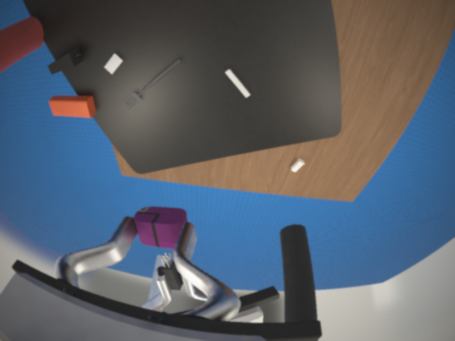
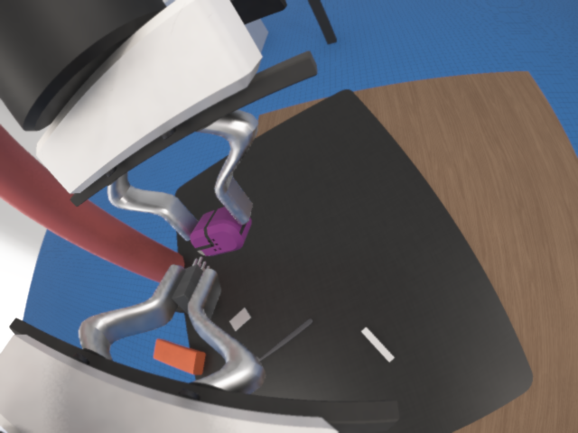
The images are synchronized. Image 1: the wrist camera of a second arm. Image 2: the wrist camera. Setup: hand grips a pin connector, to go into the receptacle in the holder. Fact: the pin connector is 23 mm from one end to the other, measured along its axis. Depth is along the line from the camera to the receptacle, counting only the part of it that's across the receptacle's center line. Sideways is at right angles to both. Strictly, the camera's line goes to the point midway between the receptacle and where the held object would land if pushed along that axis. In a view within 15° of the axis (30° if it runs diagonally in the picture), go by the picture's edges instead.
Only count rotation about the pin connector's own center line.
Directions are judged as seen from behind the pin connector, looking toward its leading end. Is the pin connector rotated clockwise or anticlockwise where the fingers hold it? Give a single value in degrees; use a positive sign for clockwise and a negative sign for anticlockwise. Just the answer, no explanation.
-26
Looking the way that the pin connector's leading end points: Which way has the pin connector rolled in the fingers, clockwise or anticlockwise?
anticlockwise
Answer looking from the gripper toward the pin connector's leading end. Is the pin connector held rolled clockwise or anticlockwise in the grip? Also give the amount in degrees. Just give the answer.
anticlockwise, 26 degrees
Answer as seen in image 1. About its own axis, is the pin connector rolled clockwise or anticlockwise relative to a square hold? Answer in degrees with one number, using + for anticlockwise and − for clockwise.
-26
